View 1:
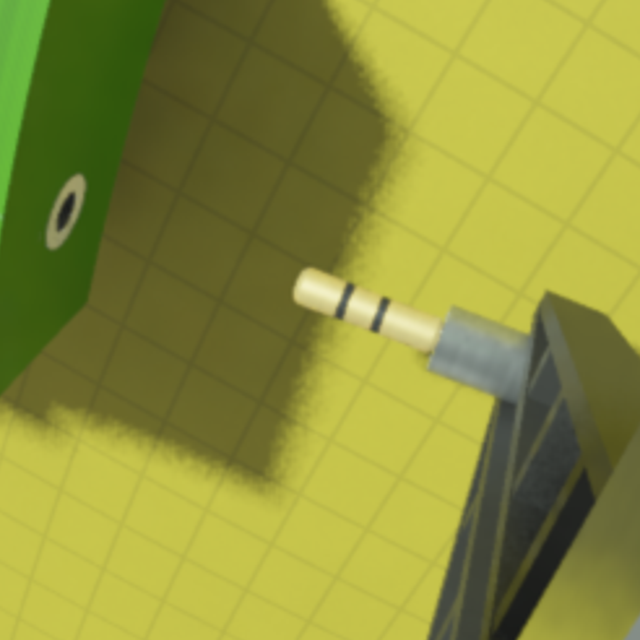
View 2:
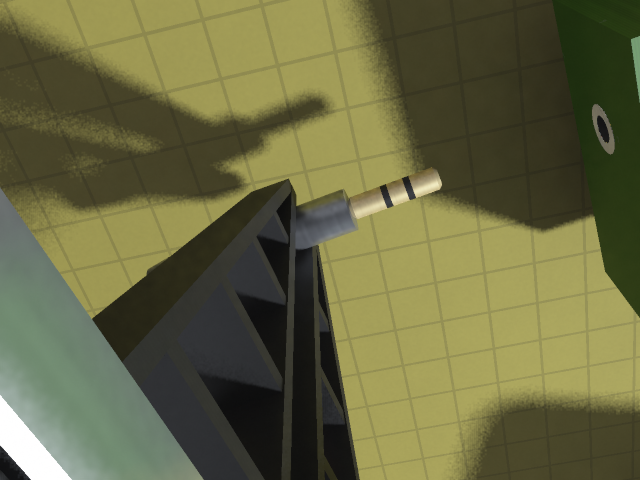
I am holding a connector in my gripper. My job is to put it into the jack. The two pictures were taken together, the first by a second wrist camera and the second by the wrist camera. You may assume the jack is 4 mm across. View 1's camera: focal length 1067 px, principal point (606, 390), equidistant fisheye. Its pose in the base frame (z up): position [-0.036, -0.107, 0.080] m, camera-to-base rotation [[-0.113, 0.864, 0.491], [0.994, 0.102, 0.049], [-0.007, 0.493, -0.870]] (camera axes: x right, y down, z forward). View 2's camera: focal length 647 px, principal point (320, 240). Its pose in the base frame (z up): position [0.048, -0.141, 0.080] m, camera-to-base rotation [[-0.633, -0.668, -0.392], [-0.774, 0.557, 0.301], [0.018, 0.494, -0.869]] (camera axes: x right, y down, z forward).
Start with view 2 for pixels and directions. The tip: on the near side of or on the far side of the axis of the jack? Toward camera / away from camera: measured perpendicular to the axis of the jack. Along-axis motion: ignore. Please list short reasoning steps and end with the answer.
View 2: tip at (439, 177), jack at (603, 129)
View 1: tip at (298, 283), jack at (65, 211)
Let g be the gap along the axis, d the offset away from view 2's camera, and s the offset downward in view 2
s ≈ -1.2 mm
In view 2 it looks 22.8 mm out along the axis: 0.96 g + 0.27 d = 22.8
In view 1 it looks -2.0 mm across the axis (down is positive): -0.83 d - 0.56 s = -2.0
Solving: g = 22.8 mm, d = 3.2 mm
Final answer: far side

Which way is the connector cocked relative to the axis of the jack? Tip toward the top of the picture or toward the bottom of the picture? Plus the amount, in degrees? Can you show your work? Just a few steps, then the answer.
Tip at (439, 177)
20 mm back along its center line: (313, 222)
If it were straight, that would be at (313, 221)
The difference has a component of 1.9 px toward the bottom of the picture
At about 6.54 px/mm, that's 1.9 / 6.54 = 0.3 mm
Its rear end leans asin(0.3 / 20) = 1° that way, so its tip points toward the top of the picture
Final answer: up, 1°

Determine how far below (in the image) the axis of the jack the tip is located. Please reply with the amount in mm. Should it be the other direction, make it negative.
-1.2
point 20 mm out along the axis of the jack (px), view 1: (259, 290)
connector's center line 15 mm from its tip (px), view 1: (448, 341)
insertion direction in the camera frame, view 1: [-0.91, -0.37, -0.20]
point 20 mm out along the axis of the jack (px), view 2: (461, 178)
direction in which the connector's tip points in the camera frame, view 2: [0.93, -0.33, -0.17]
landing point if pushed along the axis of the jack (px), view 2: (594, 123)
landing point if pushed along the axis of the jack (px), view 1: (82, 195)
